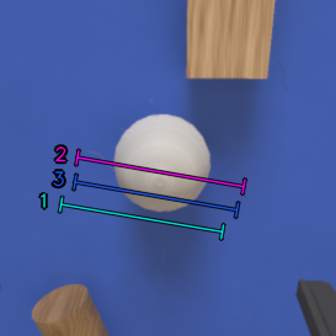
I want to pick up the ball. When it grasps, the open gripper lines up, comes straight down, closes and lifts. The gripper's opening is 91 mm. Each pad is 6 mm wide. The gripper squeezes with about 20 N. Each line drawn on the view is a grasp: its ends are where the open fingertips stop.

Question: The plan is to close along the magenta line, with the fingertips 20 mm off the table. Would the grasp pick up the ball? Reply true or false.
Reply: true
